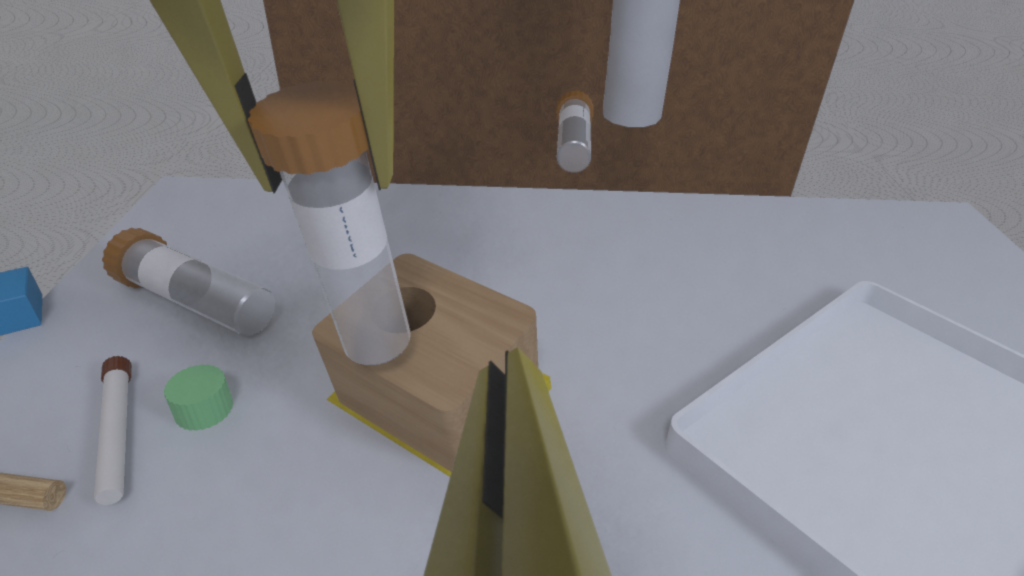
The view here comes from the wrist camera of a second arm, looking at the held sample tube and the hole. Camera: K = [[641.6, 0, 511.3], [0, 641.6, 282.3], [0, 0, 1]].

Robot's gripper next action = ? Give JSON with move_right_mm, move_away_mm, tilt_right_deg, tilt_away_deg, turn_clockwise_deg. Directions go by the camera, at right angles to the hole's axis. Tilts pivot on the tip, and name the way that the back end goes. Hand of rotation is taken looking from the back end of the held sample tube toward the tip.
{"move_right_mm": 13.6, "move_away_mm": 26.1, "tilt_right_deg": 0, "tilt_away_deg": 0, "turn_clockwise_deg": 0}
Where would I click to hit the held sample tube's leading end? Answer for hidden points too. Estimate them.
(377, 340)
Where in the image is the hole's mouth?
(403, 309)
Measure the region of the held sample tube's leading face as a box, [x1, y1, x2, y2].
[347, 318, 407, 364]
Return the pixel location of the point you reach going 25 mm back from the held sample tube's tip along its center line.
(363, 295)
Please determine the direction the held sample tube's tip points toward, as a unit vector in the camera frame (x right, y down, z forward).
[0.06, 0.72, 0.69]
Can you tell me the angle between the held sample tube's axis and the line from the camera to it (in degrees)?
44
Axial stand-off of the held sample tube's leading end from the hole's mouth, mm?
13 mm
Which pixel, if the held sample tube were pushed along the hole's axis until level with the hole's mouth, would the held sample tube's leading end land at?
(383, 361)
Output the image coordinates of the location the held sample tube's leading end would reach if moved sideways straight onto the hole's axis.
(398, 288)
